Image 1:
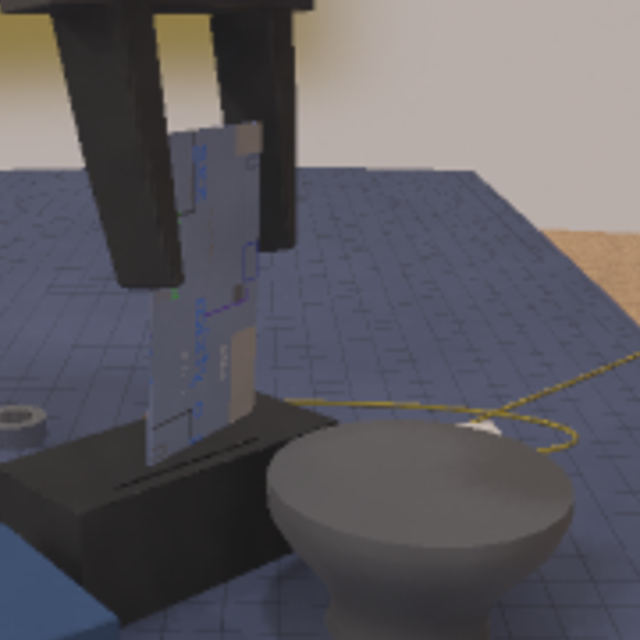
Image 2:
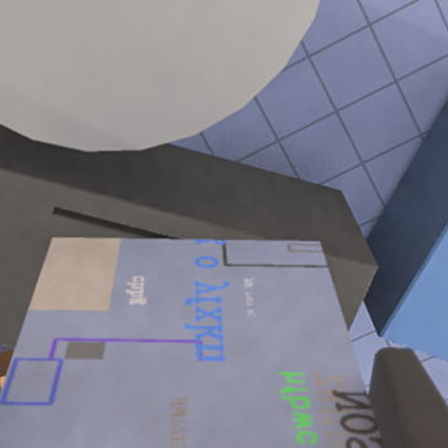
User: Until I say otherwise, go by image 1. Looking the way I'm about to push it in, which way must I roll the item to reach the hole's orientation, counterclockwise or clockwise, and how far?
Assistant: Clockwise, 16°.
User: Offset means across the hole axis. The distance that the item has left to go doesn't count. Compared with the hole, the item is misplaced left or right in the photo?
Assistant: Right
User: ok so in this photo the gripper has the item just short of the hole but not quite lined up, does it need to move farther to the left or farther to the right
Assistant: farther to the left
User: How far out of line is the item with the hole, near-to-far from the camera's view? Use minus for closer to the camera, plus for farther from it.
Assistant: -4.3 mm
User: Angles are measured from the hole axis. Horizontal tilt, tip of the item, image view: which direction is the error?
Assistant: Left
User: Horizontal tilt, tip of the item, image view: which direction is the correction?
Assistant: Right
